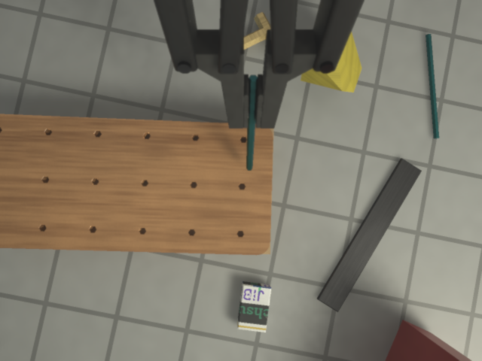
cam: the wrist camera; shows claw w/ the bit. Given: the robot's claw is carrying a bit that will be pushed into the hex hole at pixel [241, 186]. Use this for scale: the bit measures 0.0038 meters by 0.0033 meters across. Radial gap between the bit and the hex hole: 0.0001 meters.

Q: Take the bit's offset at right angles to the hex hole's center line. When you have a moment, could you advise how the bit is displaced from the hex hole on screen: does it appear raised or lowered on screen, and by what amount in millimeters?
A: Raised, 10.4 mm

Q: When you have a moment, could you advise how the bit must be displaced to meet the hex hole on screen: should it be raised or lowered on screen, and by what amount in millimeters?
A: Lowered, 10.4 mm

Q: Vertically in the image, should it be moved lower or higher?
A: Lower

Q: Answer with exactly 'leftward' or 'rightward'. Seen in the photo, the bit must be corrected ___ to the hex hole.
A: leftward

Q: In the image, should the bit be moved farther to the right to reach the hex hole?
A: No

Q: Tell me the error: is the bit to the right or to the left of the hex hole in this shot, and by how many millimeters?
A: To the right, 4.1 millimeters

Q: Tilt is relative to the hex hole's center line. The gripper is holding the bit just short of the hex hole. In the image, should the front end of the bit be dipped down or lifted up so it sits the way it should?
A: up

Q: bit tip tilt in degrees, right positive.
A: 2

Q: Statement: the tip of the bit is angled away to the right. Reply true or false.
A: true

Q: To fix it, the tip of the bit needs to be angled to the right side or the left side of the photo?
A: It needs to be angled to the left side.
